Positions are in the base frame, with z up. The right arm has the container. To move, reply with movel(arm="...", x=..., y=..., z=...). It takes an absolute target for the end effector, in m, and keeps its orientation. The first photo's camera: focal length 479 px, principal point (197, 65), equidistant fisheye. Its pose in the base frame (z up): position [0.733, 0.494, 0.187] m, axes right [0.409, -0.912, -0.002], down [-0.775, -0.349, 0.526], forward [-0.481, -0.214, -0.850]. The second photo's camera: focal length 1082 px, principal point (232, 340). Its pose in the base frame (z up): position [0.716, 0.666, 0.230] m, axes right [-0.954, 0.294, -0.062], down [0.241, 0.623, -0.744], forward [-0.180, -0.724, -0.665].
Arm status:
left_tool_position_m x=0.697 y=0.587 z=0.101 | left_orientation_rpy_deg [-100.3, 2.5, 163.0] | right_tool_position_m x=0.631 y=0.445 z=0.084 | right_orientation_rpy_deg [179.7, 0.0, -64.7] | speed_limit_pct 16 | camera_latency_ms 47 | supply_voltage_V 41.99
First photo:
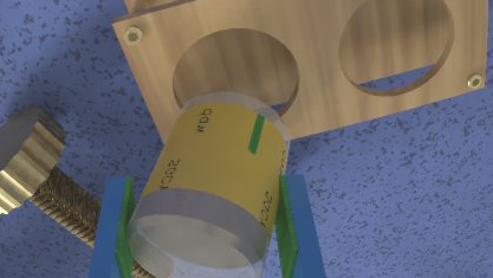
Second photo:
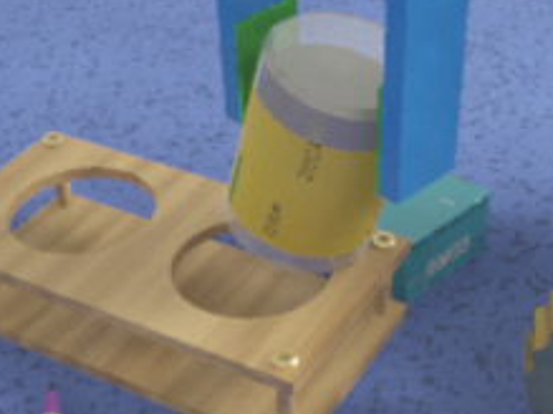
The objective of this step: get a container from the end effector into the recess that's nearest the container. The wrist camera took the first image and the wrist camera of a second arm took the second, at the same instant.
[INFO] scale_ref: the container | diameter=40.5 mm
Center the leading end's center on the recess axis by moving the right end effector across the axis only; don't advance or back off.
movel(arm="right", x=0.646, y=0.451, z=0.084)
